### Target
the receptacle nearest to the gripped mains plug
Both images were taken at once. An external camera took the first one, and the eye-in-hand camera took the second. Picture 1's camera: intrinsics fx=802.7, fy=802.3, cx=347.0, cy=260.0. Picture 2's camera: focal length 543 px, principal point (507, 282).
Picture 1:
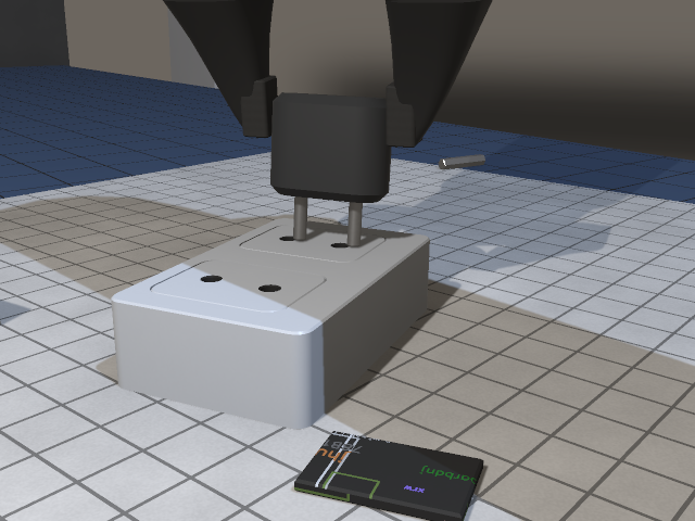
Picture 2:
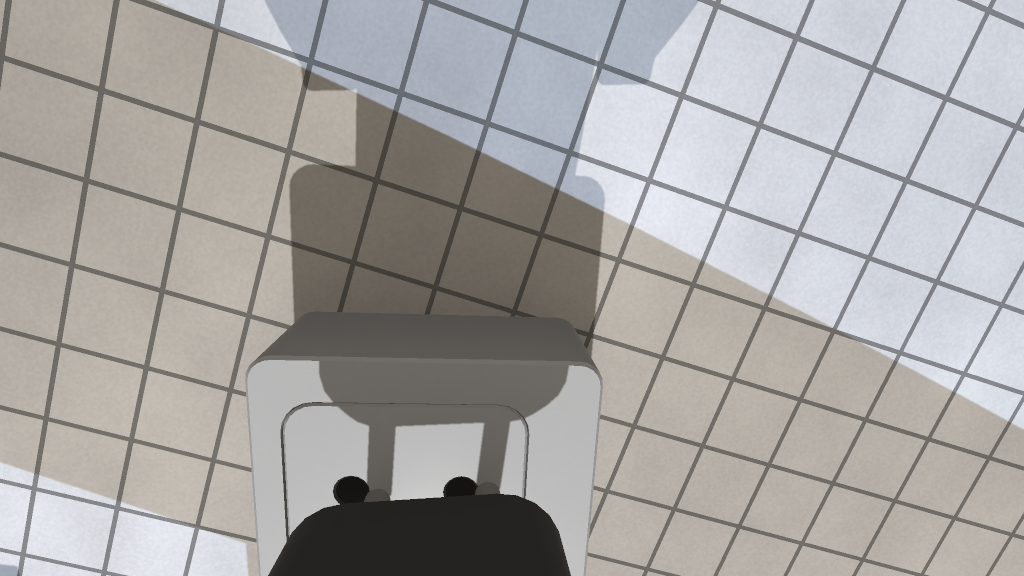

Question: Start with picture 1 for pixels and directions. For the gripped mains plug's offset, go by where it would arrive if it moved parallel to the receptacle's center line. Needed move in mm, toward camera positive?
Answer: -2 mm
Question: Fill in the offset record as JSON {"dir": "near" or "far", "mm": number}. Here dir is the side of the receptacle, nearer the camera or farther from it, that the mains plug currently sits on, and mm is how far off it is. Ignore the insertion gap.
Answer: {"dir": "near", "mm": 2}
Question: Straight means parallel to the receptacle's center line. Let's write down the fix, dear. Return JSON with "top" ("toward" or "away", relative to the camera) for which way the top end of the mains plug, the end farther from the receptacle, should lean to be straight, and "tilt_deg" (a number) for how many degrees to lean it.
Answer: {"top": "toward", "tilt_deg": 5}
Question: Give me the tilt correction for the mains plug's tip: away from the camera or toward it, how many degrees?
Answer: Away from the camera, 5°
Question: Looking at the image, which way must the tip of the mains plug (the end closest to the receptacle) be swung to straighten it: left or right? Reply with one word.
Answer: right
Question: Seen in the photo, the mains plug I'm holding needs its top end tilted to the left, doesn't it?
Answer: Yes
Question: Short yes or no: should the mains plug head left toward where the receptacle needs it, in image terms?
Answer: Yes
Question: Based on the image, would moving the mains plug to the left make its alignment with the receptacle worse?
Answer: No
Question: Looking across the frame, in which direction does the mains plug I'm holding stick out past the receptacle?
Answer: To the right.
